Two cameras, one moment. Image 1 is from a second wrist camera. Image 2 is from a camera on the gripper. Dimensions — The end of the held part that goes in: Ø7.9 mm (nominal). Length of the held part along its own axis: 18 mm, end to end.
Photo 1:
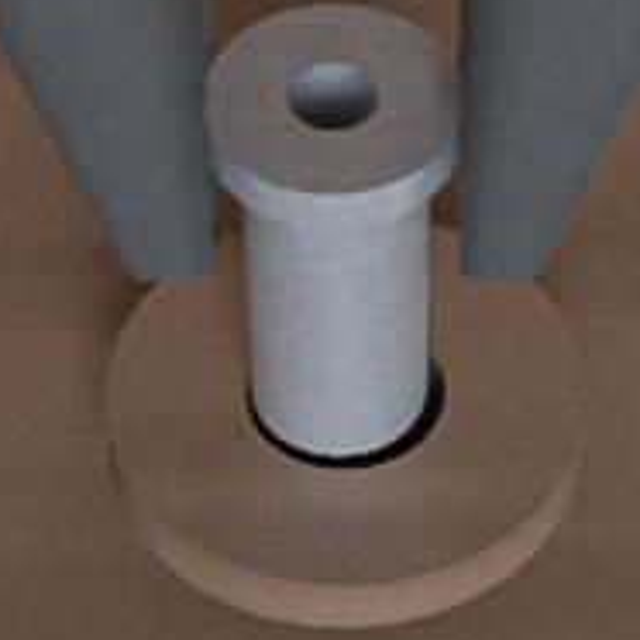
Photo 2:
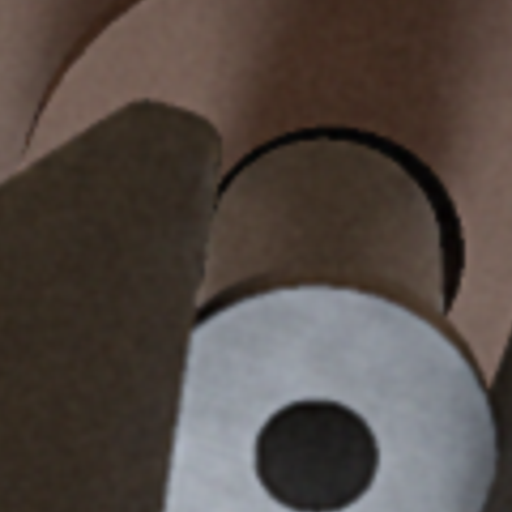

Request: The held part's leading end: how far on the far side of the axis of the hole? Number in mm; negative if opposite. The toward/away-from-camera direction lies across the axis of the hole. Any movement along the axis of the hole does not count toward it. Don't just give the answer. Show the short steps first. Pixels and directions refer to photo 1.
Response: Photo 1: leading end at x=339, y=387, hole at x=345, y=390
Photo 2: leading end at x=324, y=249, hole at x=331, y=253
Let g be the gap along the axis, d the offset away from photo 1's camera, and s the offset to the right in photo 1
s ≈ -0.3 mm
In photo 1 it looks 0.2 mm out along the axis: 0.64 g + 0.77 d = 0.2
In photo 2 it looks -0.1 mm out along the axis: 0.34 g - 0.91 d + 0.25 s = -0.1
Solving: g = 0.2 mm, d = 0.1 mm
Final answer: 0.1

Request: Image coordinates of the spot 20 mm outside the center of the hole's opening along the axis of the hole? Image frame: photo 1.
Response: x=339, y=73

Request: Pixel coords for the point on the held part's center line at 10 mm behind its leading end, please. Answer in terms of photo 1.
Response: x=336, y=237

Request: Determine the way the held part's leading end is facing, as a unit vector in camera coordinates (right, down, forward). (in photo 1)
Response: [0.00, 0.56, 0.83]

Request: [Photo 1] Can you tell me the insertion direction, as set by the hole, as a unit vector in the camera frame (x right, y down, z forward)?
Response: [0.00, 0.55, 0.83]

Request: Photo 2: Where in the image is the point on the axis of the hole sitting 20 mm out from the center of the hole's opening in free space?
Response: x=323, y=482

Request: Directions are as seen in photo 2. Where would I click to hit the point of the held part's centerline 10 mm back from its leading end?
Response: x=320, y=355

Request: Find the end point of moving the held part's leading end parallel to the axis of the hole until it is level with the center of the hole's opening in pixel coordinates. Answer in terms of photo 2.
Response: x=324, y=248

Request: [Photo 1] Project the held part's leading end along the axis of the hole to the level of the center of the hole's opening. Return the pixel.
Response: x=339, y=389
